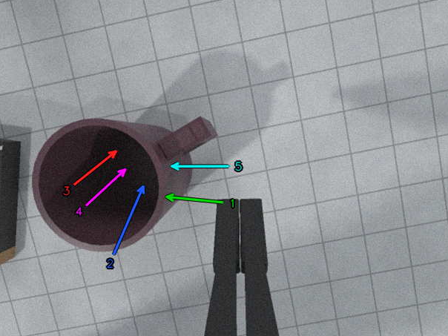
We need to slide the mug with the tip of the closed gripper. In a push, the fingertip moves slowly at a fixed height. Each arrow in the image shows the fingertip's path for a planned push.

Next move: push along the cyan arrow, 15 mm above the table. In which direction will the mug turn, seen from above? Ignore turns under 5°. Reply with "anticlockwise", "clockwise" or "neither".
neither
